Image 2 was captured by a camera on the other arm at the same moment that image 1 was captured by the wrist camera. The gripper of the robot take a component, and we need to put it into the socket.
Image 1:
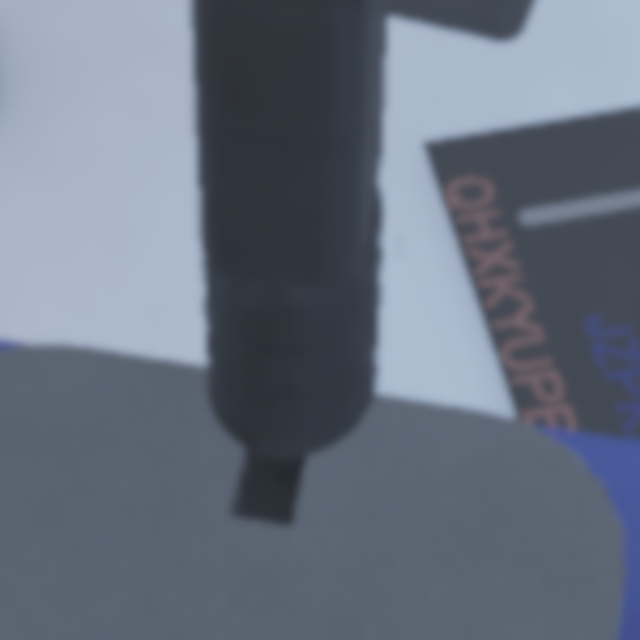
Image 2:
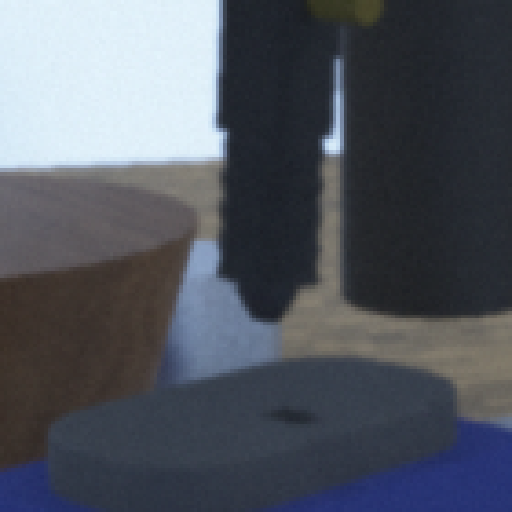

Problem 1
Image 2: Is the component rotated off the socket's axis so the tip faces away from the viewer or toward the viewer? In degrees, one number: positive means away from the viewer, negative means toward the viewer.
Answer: -1
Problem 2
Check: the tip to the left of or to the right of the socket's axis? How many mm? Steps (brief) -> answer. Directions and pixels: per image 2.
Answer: Tip at [265, 320], socket at [292, 415]
Gap along the axis ≈ 11.4 mm
Pushed straight in, it lands at [265, 414]
Its miss has a component of 26.1 px to the left
Scale that way ≈ 8.48 px/mm
Offset = 26.1 / 8.48 = 3.1 mm
Answer: Left, 3.1 mm
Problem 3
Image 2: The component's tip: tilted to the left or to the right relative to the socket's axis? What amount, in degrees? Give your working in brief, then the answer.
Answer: Tip at [265, 320]
30 mm back along its center line: [277, 69]
If it were straight, that would be at [264, 68]
The difference has a component of 13.7 px to the right
At about 8.69 px/mm, that's 13.7 / 8.69 = 1.6 mm
Its rear end leans asin(1.6 / 30) = 3° that way, so its tip points to the left
Answer: Left, 3°
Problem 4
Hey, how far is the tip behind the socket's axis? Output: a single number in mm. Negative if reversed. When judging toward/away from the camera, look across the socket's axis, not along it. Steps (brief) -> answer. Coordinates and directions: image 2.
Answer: Image 2: tip at [265, 320], socket at [292, 415]
Image 1: tip at [292, 421], socket at [269, 478]
Let g be the gap along the axis, d the offset away from image 2's camera, and s the offset to the right in image 2
s ≈ -3.1 mm
In image 2 it looks 11.2 mm out along the axis: 0.96 g + 0.27 d = 11.2
In image 1 it looks 1.3 mm across the axis (right is positive): -0.77 d - 0.64 s = 1.3
Solving: g = 11.4 mm, d = 0.9 mm
Answer: 0.9
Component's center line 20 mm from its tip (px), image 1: [292, 223]
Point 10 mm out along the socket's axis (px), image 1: [274, 395]
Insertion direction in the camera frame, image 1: [-0.04, 0.51, 0.86]
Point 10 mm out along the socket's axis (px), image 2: [291, 333]
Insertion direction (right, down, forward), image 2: [-0.02, 0.99, 0.17]
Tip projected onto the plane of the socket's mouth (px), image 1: [285, 515]
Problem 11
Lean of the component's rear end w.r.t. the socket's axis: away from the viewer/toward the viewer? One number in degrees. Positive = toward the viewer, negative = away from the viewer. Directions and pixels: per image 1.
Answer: -2
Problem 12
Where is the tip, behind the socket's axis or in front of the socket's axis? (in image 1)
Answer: In front
